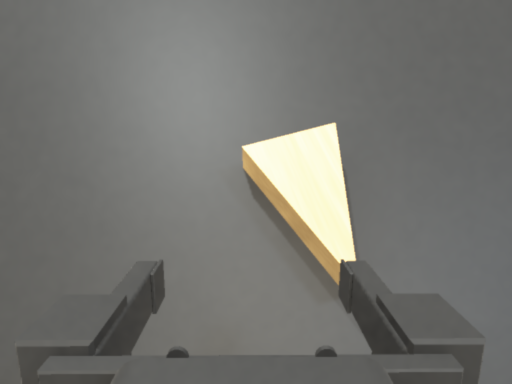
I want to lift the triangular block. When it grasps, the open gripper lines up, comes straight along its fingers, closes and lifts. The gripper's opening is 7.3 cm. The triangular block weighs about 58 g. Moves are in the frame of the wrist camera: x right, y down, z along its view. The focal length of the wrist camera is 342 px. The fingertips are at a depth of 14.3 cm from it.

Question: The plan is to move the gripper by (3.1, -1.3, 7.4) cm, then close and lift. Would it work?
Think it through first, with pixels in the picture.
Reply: Open fingertips: (244, 228) and (360, 228)
Their height above the table: 1.3 cm
Way in: clear.
The fingers overlap it by 2.5 cm from their tips.
Width at the pads: 2.9 cm
Once gripped, the pads press on it about 15° from head-on.
Weight: about 58 g
Center of mass: (306, 187)
The pads can hold that.
Answer: Yes.

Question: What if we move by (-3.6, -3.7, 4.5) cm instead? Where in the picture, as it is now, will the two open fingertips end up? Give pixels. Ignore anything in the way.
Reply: (120, 190) and (253, 190)

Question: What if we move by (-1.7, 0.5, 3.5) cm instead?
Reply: (149, 270) and (290, 270)

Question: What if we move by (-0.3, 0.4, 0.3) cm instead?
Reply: (159, 285) and (331, 285)

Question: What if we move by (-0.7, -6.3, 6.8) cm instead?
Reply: (182, 147) and (301, 147)

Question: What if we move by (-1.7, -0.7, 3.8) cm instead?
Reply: (152, 246) and (290, 246)

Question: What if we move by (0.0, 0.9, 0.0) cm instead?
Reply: (164, 300) and (339, 299)
